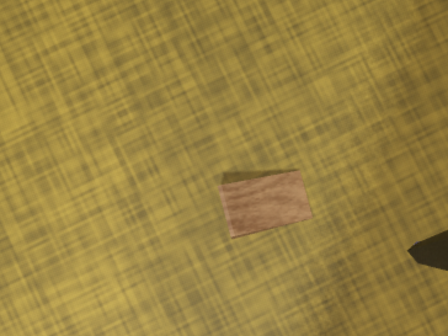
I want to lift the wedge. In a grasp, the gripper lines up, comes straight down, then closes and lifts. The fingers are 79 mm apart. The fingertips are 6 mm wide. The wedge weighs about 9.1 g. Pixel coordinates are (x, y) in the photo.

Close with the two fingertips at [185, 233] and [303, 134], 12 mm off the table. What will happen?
It slips out as the fingers close.
